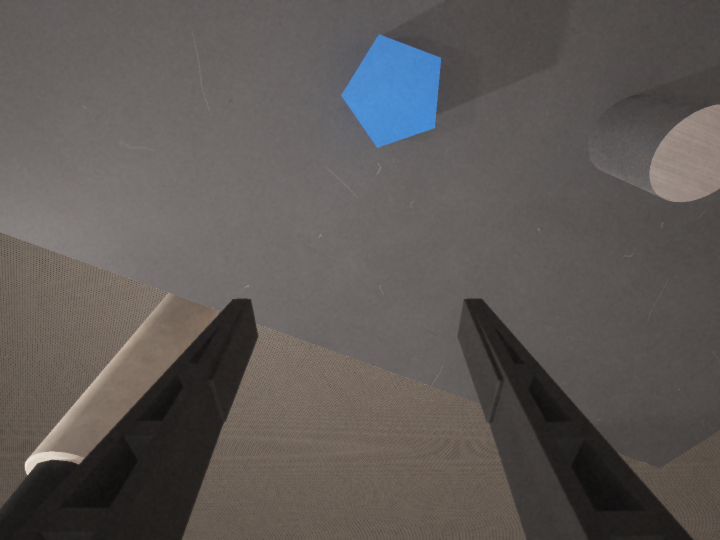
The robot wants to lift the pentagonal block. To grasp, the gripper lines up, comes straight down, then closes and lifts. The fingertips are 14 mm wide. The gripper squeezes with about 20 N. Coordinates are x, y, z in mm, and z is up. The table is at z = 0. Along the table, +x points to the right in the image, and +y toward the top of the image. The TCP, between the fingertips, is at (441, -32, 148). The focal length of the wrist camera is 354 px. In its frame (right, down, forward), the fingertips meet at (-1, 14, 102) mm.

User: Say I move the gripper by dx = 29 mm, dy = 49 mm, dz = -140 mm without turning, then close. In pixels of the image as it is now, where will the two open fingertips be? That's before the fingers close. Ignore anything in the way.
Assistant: (359, 93) and (465, 92)

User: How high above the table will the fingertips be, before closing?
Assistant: 8 mm

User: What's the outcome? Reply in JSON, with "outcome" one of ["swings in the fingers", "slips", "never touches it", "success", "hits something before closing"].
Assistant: {"outcome": "hits something before closing"}

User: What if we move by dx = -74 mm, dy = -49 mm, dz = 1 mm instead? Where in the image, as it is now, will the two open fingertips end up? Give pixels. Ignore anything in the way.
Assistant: (69, 428) and (233, 429)

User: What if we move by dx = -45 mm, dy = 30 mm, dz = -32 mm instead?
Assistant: (129, 182) and (311, 181)
